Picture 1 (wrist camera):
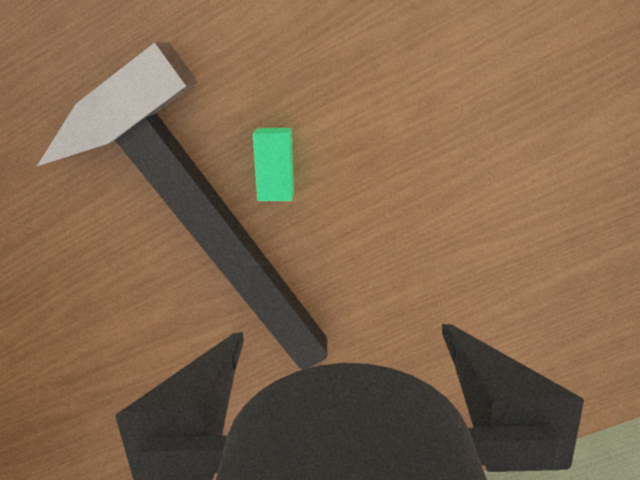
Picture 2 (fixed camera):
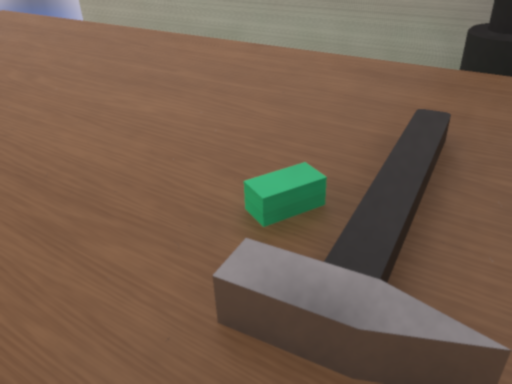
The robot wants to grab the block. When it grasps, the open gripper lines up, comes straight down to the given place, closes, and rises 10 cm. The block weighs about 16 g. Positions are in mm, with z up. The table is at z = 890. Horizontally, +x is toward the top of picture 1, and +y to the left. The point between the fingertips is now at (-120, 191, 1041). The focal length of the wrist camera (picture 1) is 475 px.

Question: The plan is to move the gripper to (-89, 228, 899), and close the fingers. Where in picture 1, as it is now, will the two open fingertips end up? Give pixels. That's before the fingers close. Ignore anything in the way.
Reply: (218, 167) and (337, 161)

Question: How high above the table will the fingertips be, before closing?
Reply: 9 mm

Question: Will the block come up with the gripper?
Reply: Yes.

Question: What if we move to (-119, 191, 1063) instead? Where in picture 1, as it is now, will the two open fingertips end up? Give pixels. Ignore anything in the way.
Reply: (232, 370) and (456, 362)

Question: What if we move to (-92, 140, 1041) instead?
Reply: (378, 273) and (592, 264)

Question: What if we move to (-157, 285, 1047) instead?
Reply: (16, 418) and (200, 412)

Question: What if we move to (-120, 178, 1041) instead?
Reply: (276, 336) and (475, 328)

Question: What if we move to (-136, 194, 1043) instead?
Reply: (236, 374) and (430, 367)

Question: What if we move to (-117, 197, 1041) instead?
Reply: (228, 330) and (427, 322)

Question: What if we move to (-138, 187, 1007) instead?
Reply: (266, 327) and (430, 320)
